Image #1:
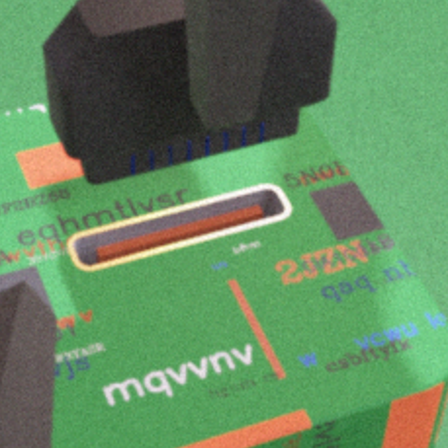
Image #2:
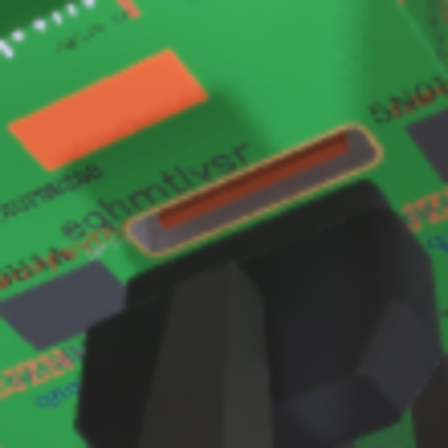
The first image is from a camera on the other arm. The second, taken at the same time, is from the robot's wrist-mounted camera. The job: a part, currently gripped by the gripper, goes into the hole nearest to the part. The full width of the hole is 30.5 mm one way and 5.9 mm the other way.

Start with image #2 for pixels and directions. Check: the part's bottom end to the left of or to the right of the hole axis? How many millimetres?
Right, 0.6 mm

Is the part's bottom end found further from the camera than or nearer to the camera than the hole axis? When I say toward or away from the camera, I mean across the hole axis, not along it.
Nearer

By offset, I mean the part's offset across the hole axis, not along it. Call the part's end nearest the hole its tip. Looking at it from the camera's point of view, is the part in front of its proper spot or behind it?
front
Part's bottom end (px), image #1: (190, 147)
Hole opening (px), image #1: (180, 226)
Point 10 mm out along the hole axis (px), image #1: (181, 175)
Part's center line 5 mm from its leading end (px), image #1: (191, 120)
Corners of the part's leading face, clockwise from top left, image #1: (76, 161), (285, 109), (301, 134), (89, 188)
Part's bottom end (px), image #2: (255, 243)
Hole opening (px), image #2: (250, 192)
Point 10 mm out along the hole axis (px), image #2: (250, 257)
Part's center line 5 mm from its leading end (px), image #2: (255, 279)
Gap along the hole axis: 11.6 mm
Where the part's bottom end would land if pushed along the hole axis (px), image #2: (256, 167)
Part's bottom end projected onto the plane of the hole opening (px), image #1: (190, 207)

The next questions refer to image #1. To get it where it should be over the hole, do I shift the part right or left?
left

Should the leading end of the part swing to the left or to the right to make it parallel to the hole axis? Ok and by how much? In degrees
0 deg
